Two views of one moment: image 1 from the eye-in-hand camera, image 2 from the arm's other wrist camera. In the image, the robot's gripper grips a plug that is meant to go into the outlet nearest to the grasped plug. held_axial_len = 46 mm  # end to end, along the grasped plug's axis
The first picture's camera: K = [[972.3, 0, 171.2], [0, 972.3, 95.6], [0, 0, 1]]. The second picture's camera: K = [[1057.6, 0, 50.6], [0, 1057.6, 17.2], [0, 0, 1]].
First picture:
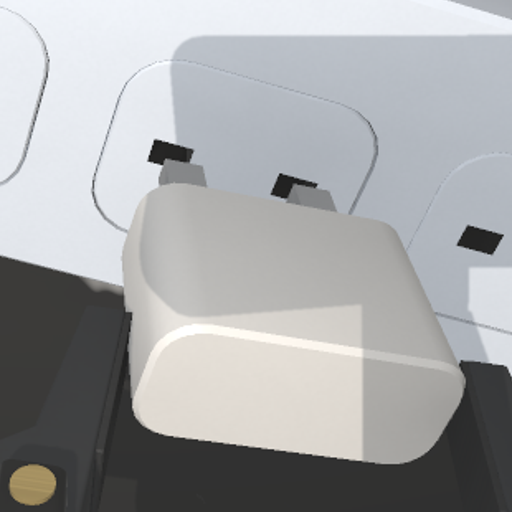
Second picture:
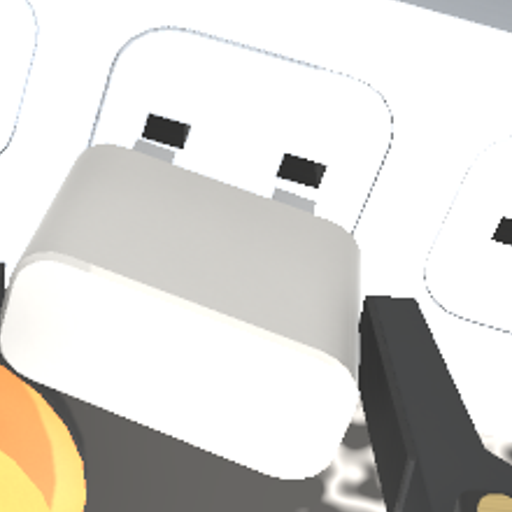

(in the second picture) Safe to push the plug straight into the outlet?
No. Swing the plug's rear end 7° to the right and 2° further from the camera, pivoting on its tip. Move the plug 1.7 mm to the right and 1.7 mm nearer to the camera. Then guide it straight in.

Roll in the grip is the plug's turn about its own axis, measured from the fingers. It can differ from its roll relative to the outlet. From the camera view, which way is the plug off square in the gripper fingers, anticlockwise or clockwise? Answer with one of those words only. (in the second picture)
clockwise

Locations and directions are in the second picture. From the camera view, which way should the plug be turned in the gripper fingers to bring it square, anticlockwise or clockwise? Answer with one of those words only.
anticlockwise
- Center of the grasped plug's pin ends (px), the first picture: (244, 183)
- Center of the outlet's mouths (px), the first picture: (232, 172)
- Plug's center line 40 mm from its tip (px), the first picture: (292, 364)
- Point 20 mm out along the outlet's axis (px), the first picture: (236, 243)
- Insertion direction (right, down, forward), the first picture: [0.03, -0.47, 0.88]
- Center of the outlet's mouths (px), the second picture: (233, 151)
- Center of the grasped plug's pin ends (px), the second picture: (222, 178)
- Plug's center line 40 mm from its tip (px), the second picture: (177, 336)
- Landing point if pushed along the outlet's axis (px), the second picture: (222, 159)
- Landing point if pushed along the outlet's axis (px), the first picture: (243, 164)

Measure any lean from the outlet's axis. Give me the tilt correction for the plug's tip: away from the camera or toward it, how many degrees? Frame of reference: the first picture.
Away from the camera, 3°
